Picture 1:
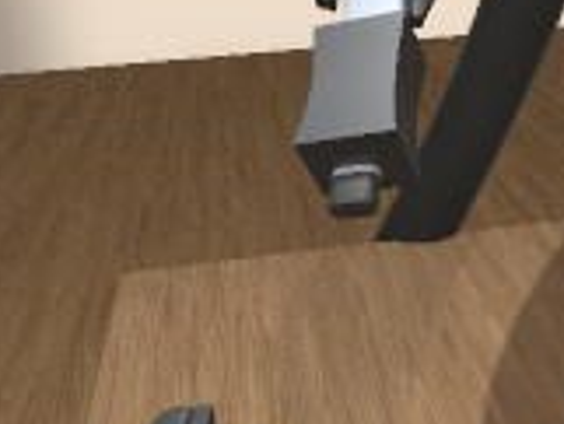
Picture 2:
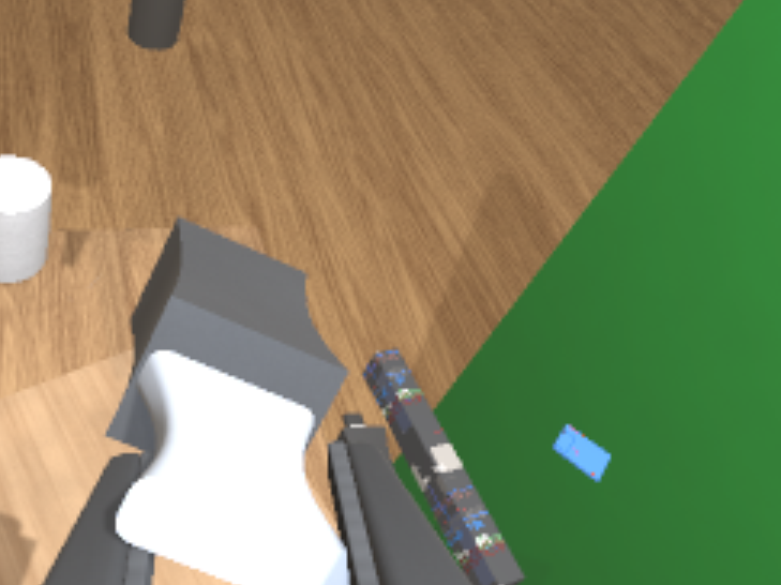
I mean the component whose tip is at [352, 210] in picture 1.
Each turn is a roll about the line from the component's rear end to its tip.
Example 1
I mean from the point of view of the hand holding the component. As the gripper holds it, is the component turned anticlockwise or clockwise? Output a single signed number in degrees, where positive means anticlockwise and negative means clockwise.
-28
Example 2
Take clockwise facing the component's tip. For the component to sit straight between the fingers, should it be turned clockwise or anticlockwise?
clockwise
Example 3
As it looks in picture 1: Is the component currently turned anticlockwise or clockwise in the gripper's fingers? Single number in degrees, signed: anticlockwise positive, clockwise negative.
+28
